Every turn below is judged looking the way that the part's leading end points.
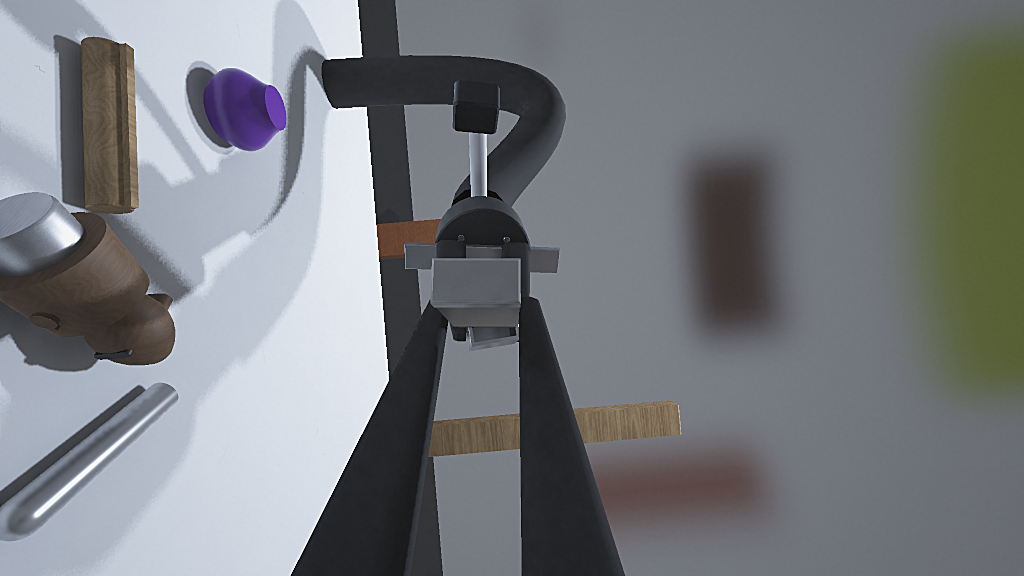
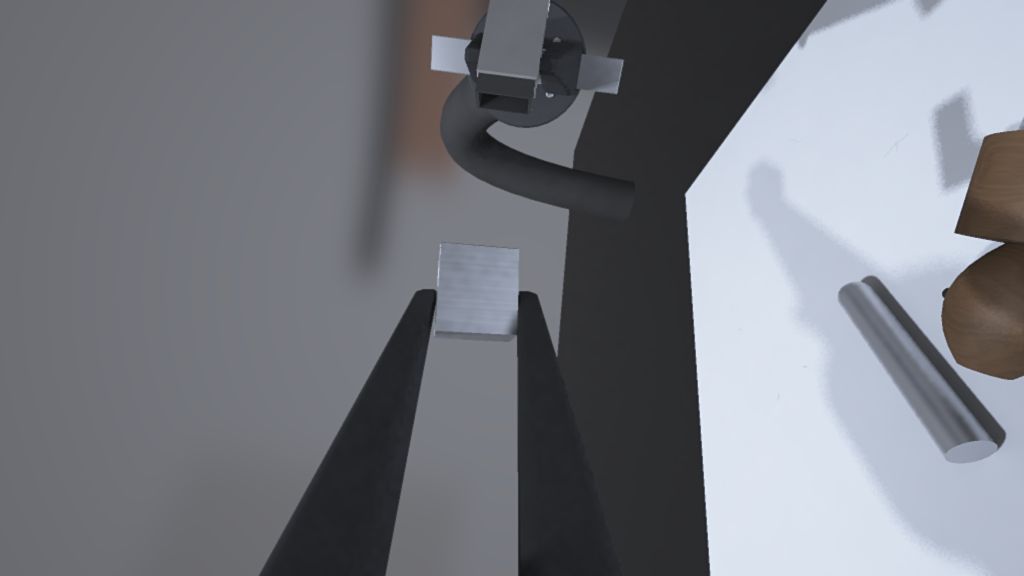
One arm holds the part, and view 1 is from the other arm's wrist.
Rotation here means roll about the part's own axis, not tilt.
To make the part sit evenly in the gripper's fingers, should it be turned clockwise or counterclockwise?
Counterclockwise
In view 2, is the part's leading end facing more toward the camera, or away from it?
Away
